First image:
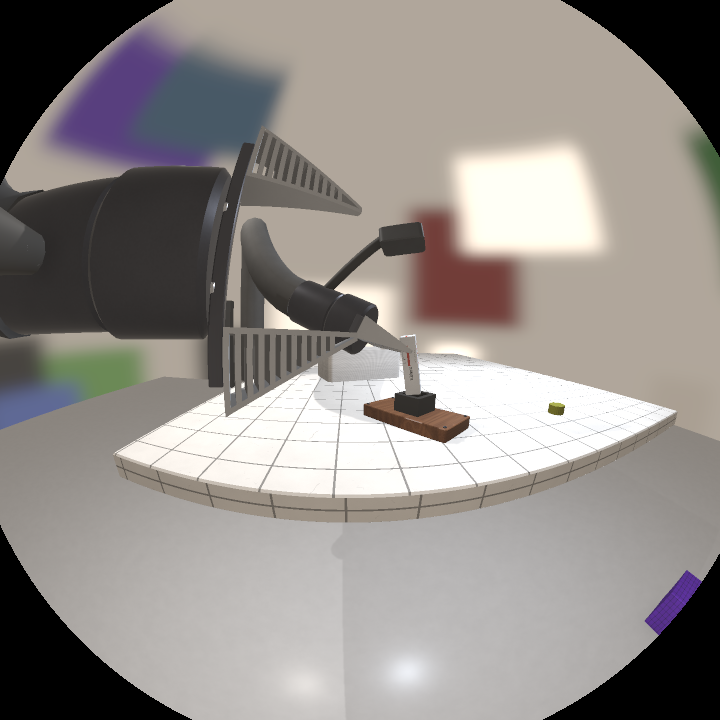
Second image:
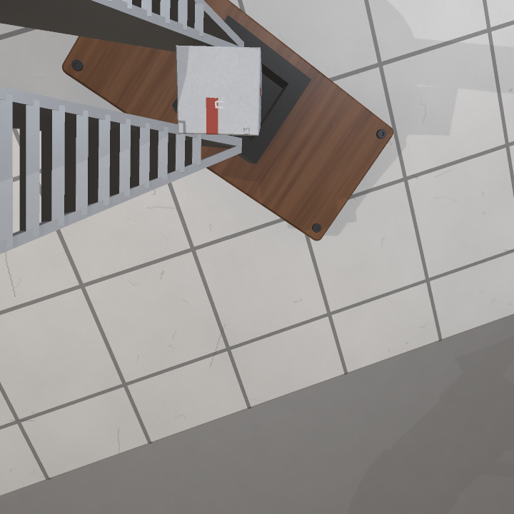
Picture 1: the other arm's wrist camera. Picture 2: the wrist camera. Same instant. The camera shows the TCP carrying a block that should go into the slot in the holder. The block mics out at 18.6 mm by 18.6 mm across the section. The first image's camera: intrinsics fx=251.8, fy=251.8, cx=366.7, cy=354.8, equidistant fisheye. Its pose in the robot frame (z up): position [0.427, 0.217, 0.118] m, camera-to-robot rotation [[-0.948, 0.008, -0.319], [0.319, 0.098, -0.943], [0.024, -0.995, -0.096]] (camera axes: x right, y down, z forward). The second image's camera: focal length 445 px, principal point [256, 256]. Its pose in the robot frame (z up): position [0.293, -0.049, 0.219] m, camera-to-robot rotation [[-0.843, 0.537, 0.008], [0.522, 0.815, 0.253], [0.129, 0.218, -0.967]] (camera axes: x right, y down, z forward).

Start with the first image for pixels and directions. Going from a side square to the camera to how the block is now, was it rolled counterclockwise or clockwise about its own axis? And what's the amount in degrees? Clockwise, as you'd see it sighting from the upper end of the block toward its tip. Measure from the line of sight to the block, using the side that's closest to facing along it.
Can't tell exactly from this view: probably between 14 deg clockwise and 18 deg counterclockwise. I'd look again from closer, or from another side.
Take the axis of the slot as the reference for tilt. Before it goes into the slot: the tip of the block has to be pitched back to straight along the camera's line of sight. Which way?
Toward the lens
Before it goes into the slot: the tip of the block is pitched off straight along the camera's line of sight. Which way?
Away from the lens
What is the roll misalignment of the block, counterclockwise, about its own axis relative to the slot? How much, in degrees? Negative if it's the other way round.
33
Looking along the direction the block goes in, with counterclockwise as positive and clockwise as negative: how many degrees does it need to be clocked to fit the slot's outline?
-33°
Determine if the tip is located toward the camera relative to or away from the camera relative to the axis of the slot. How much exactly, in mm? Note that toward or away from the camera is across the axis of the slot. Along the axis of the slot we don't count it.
Toward, 3.3 mm
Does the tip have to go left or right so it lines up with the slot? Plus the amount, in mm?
Right, 2.6 mm
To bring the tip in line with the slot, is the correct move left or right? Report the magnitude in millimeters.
Right, 2.6 mm
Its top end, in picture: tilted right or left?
left
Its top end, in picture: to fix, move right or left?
right
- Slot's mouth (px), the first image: [415, 393]
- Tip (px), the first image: [413, 392]
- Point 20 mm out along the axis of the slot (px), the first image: [416, 378]
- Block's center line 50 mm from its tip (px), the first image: [409, 354]
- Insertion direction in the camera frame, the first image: [-0.02, 1.00, 0.10]
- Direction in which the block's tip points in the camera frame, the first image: [0.14, 0.98, 0.15]
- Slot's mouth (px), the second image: [242, 92]
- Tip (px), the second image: [236, 100]
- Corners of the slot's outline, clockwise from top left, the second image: [233, 41], [288, 83], [251, 140], [195, 101]
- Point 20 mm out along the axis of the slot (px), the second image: [248, 84]
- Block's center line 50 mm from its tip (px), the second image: [226, 95]
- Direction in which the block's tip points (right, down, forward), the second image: [0.01, -0.31, 0.95]
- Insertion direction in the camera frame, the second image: [-0.13, -0.22, 0.97]
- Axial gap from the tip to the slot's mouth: 2.3 mm
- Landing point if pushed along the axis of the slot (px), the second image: [236, 101]
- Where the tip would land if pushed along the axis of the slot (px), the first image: [413, 394]
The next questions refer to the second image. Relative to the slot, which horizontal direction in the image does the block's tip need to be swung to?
Left
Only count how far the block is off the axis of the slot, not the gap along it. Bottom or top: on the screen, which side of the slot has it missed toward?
bottom
